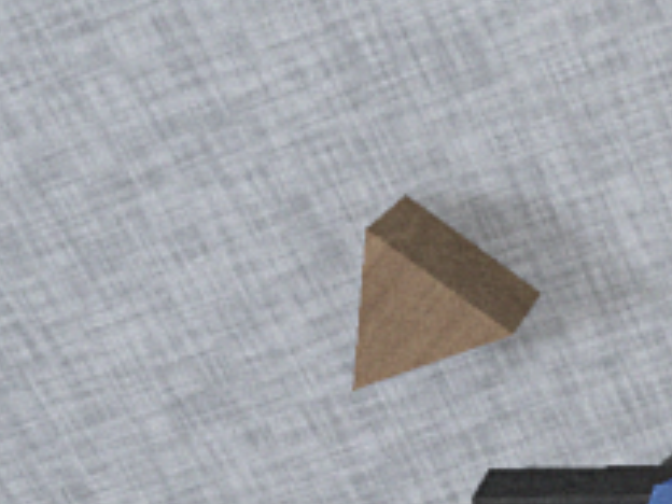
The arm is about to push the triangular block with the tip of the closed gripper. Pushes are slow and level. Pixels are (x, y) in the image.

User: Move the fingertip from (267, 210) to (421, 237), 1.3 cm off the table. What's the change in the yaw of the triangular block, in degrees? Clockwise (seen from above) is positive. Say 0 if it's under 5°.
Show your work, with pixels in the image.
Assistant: In the image, it goes mostly right.
The center of mass is at (429, 298). Projected to the push's height, it's at (422, 305).
The push's line passes above the center of mass.
Pushing right, above the center of mass, turns it clockwise.
Answer: 44
